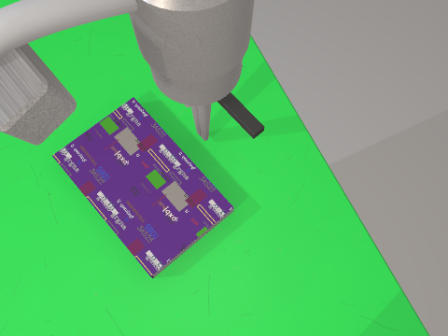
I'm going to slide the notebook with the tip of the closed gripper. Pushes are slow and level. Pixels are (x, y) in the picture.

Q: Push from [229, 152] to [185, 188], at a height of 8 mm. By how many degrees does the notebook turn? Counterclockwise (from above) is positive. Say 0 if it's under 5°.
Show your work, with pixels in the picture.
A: In the picture, it goes mostly left.
The center of mass is at [142, 183].
The push's line passes below the center of mass.
Pushing left, below the center of mass, turns it clockwise.
Answer: -9
